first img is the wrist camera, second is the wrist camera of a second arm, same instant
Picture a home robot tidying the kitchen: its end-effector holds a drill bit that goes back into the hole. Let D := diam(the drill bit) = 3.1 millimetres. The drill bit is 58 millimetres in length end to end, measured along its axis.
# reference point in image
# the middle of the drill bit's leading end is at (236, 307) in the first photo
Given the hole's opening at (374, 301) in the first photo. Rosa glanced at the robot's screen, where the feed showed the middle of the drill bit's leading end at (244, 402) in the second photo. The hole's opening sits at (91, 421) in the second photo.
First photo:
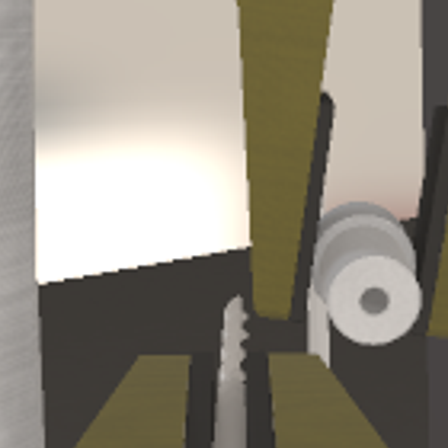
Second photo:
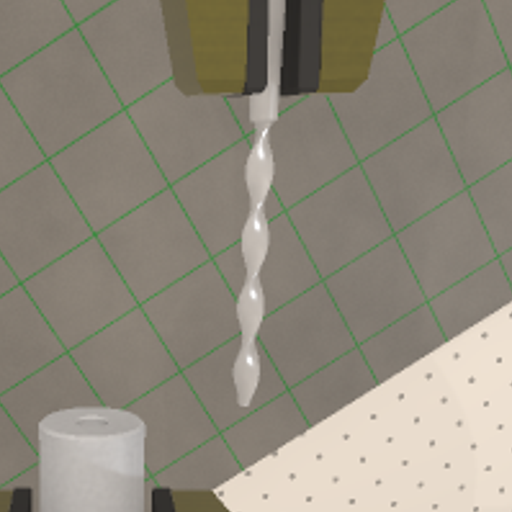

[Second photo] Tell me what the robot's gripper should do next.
Tilt the drill bit's back end 3° further from the camera, pivoting on its leading end. Move the drill bit 17.7 mm to the left and 3.7 mm nearer to the camera. Then push it straight in.
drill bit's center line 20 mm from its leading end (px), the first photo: (234, 355)
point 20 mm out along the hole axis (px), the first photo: (393, 356)
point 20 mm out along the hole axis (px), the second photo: (91, 248)
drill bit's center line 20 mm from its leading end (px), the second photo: (255, 233)
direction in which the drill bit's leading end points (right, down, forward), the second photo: [-0.02, 0.95, 0.30]
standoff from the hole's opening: 1.5 mm
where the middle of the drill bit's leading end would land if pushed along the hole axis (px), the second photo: (243, 414)
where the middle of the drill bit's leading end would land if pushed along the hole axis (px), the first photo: (236, 303)

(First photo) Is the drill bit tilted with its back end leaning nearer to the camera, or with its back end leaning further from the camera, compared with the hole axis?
nearer

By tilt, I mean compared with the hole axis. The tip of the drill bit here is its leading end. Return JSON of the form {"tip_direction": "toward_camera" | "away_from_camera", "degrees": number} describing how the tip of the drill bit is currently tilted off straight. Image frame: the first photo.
{"tip_direction": "away_from_camera", "degrees": 3}

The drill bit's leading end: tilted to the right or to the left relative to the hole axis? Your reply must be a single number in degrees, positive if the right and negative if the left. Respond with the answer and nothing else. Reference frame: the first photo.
0
